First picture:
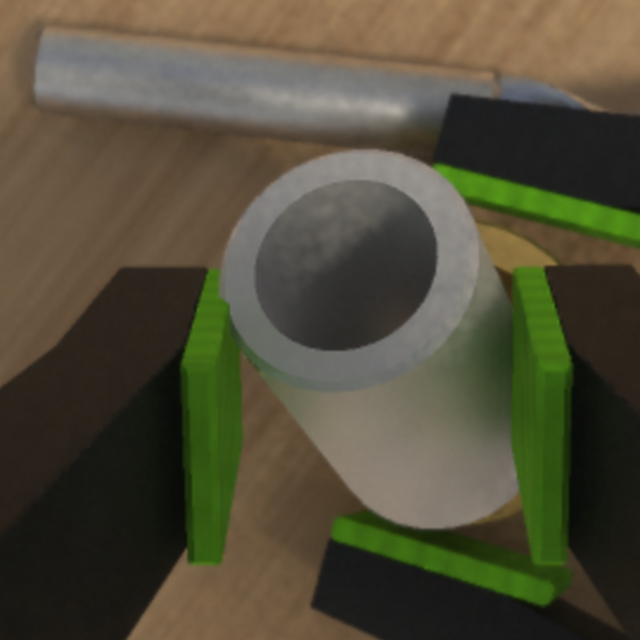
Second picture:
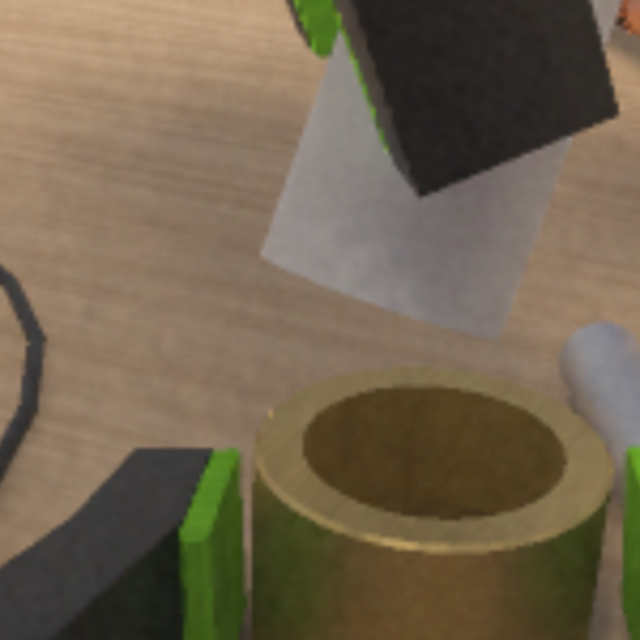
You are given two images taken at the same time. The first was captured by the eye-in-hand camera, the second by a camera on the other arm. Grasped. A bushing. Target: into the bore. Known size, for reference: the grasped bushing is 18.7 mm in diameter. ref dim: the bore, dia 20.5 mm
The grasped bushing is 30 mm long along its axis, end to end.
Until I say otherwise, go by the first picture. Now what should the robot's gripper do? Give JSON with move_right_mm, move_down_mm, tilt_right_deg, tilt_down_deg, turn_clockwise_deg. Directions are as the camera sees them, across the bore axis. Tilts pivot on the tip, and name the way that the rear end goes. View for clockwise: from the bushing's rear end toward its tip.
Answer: {"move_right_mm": 1.7, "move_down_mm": -4.6, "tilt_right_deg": 14, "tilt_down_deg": 21, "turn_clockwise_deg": 0}
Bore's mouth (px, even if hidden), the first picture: (453, 370)
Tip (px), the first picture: (439, 420)
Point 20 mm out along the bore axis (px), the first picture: (464, 361)
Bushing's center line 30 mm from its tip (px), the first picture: (346, 265)
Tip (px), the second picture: (380, 295)
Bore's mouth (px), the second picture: (434, 448)
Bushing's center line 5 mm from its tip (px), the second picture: (403, 231)
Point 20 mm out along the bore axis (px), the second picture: (455, 206)
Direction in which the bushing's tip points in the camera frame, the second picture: [-0.33, 0.93, 0.15]
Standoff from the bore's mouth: 12.4 mm
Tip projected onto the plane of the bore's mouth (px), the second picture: (371, 441)
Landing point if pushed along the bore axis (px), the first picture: (435, 421)
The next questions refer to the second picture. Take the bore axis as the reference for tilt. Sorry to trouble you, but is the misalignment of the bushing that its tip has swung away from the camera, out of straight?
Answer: No
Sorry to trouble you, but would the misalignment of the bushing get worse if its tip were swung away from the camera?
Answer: No
